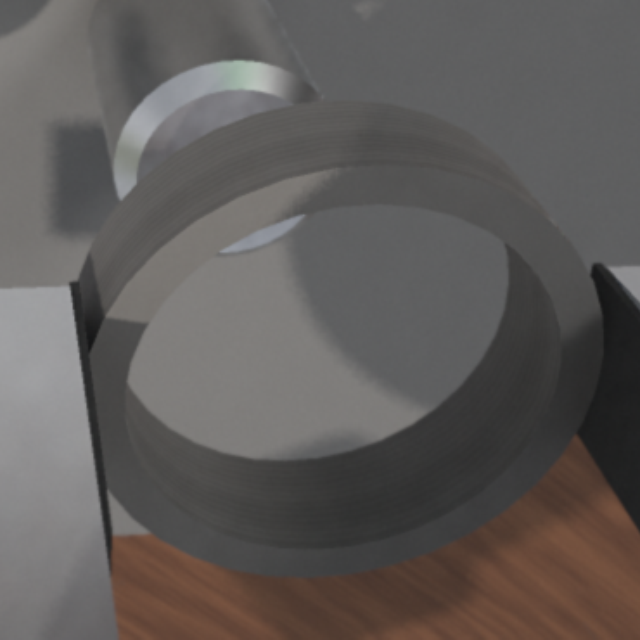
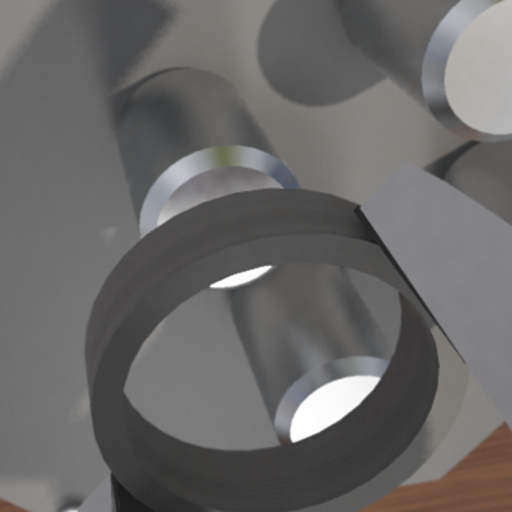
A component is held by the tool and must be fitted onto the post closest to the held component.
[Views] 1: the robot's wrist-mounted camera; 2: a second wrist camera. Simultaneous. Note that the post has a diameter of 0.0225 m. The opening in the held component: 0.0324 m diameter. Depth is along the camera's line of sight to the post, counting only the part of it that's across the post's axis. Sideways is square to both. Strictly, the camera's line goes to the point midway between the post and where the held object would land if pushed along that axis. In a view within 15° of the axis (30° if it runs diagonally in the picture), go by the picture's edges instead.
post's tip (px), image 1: [231, 173]
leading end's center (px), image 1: [310, 309]
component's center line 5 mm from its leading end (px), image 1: [327, 350]
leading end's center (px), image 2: [257, 340]
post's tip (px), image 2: [225, 228]
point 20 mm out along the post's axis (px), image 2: [265, 320]
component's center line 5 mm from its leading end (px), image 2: [269, 370]
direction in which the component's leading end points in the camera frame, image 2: [-0.06, -0.41, 0.91]
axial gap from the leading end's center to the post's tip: 21 mm
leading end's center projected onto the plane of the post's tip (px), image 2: [216, 241]
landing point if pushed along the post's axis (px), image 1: [253, 170]
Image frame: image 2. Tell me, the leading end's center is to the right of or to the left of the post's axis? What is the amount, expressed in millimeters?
left, 2 mm
